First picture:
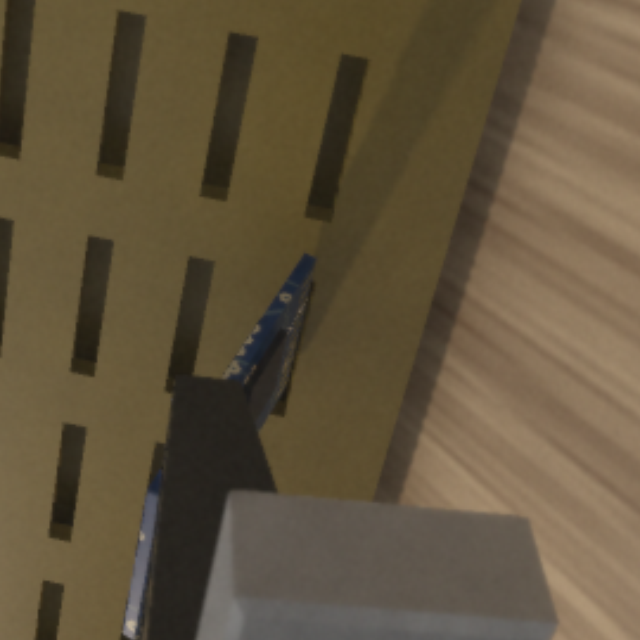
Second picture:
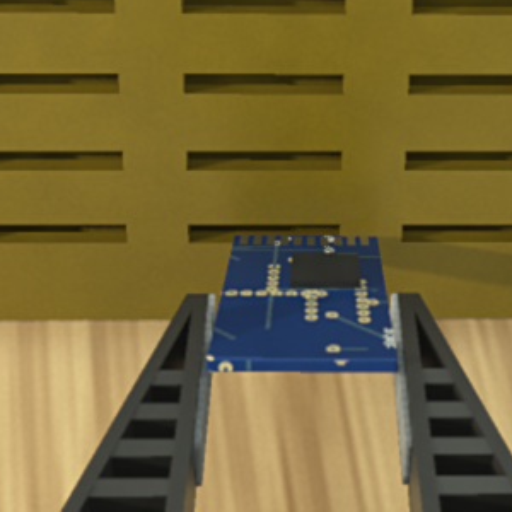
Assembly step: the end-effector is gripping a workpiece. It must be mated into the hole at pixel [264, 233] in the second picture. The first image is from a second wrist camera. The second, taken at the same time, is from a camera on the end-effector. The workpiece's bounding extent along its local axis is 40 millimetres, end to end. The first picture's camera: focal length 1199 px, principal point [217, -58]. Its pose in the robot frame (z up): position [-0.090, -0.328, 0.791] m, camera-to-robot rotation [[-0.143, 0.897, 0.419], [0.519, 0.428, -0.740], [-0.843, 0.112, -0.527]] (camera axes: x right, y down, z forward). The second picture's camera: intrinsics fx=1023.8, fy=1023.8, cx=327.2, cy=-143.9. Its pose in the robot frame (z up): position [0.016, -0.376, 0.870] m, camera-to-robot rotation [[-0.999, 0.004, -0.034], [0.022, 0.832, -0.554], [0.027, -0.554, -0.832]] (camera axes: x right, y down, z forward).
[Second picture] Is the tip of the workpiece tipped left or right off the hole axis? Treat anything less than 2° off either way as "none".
none
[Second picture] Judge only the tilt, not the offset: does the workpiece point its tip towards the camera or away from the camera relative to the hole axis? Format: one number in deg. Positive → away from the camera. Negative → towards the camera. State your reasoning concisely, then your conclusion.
If it were straight, the workpiece would be seen about 38° from end-on
It's seen about 19° from end-on
Its back end leans 38 - 19 = 19° towards the camera, so its tip points away from the camera
So: 19
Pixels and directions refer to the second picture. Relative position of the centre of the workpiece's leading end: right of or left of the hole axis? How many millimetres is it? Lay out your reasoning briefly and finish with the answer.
Tip at [305, 240], hole at [264, 233]
Gap along the axis ≈ 1.5 mm
Pushed straight in, it lands at [305, 234]
Its miss has a component of 41.1 px right
Scale that way ≈ 6.54 px/mm
Offset = 41.1 / 6.54 = 6.3 mm
So: 6.3 mm right
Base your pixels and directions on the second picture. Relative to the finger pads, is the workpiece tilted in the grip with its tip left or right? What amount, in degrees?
1° right
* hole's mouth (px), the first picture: [287, 349]
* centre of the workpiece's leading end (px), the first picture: [295, 320]
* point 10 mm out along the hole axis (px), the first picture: [281, 408]
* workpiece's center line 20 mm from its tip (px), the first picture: [227, 429]
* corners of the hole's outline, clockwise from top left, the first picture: [290, 276], [316, 282], [284, 417], [259, 412]
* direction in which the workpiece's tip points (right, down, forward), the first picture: [0.43, -0.35, 0.83]
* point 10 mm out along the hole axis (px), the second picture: [262, 279]
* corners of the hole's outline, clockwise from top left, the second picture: [187, 224], [341, 224], [340, 242], [188, 243]
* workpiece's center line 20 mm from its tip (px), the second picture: [304, 294]
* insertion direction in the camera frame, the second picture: [-0.02, -0.30, 0.95]
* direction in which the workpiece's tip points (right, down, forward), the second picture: [-0.01, 0.02, 1.00]
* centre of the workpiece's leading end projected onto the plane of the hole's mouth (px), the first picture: [296, 312]
